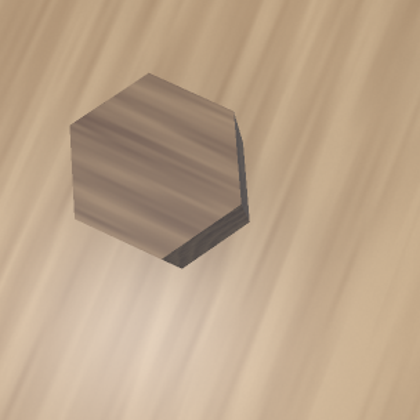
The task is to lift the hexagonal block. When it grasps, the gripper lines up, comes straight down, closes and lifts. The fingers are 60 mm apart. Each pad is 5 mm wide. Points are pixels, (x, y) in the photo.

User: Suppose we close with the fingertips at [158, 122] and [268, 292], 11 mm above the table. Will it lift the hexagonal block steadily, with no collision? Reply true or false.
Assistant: false
